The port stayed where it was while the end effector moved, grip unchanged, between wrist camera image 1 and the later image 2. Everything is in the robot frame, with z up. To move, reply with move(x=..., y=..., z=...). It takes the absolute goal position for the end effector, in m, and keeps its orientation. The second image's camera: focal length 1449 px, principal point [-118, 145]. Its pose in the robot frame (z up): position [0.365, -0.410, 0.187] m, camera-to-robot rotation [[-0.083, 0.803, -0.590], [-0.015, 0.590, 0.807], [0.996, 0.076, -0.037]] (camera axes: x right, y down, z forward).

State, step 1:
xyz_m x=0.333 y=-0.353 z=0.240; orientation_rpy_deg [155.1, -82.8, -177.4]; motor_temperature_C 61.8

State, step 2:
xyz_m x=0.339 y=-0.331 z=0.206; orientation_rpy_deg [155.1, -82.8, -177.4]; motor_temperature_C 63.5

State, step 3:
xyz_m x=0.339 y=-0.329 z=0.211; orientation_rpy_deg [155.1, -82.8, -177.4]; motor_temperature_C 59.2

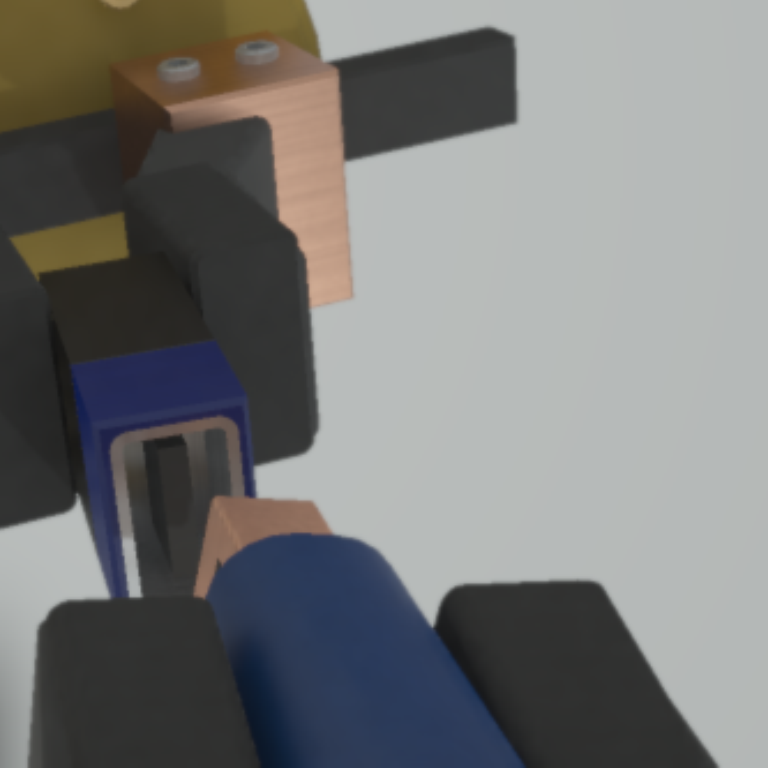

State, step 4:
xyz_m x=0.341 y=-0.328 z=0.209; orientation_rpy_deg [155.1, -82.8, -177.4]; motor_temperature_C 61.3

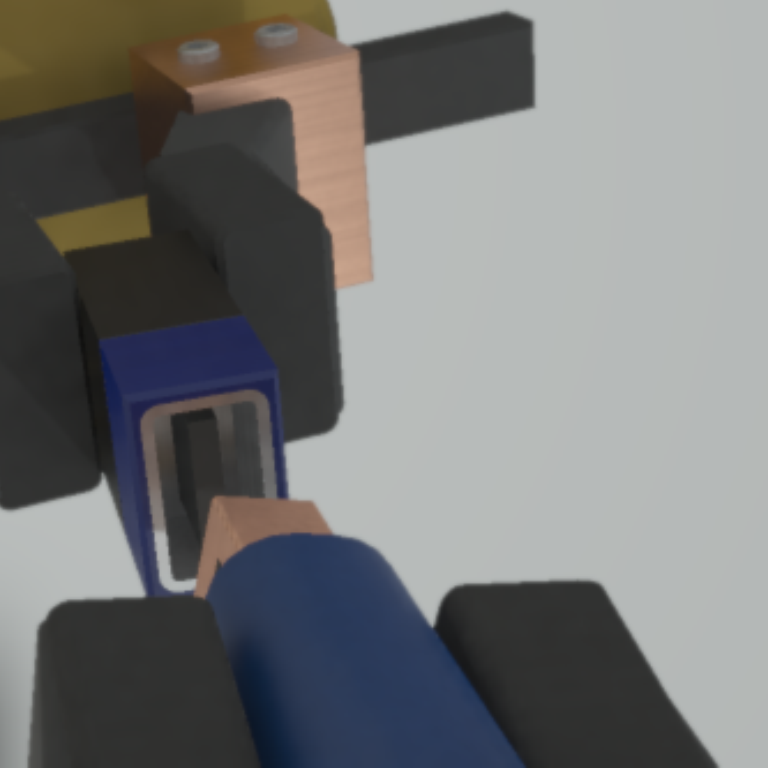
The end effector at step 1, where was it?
x=0.333 y=-0.353 z=0.240
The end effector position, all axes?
x=0.341 y=-0.328 z=0.209
